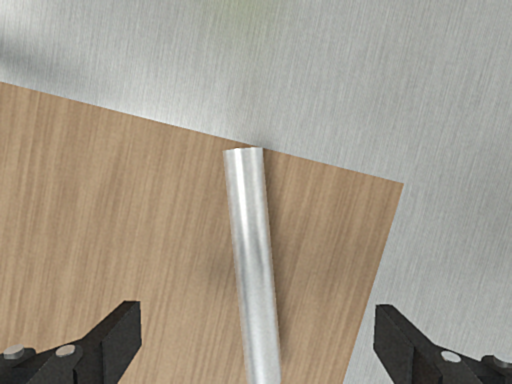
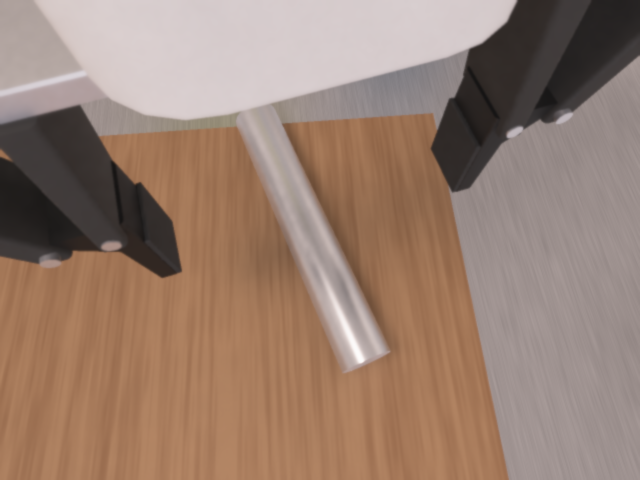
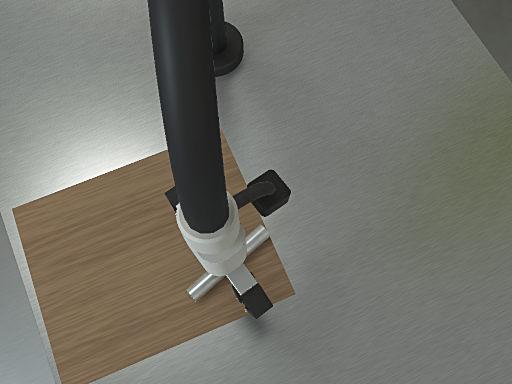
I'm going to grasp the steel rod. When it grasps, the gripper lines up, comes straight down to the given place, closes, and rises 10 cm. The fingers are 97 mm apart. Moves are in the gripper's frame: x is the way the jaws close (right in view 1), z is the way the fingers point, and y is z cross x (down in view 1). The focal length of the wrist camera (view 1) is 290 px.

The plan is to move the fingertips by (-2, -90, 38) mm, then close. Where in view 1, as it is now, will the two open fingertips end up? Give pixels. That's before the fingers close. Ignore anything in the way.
(161, 116) and (351, 117)

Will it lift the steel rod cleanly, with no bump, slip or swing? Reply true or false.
false
